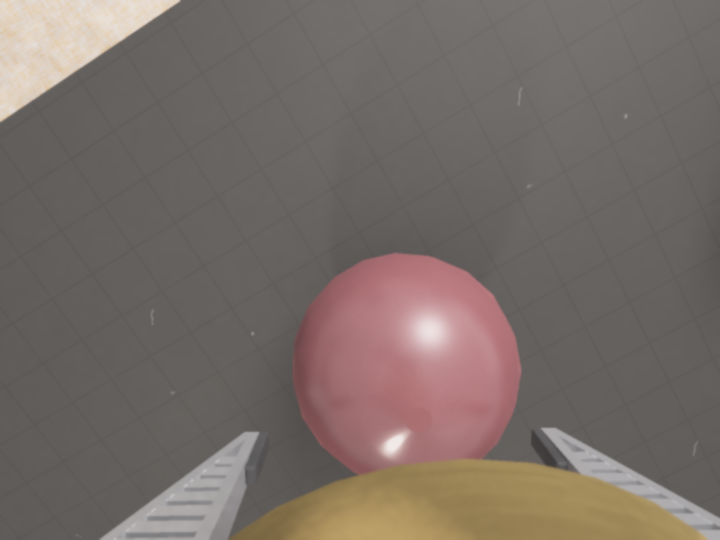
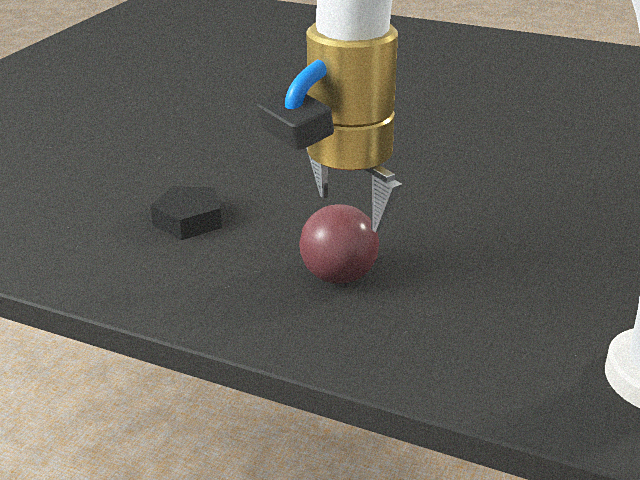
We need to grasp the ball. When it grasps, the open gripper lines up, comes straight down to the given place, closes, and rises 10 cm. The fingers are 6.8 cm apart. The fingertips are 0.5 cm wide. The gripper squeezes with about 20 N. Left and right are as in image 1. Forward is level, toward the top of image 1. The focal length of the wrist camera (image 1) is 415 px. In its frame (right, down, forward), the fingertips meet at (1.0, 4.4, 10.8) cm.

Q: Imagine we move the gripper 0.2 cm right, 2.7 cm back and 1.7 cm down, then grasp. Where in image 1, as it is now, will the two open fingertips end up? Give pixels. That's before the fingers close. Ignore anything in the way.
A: (289, 489) and (507, 486)

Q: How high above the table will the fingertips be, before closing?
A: 5.2 cm

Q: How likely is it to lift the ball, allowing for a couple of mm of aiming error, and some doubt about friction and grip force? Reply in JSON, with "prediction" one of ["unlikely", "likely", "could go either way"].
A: {"prediction": "unlikely"}
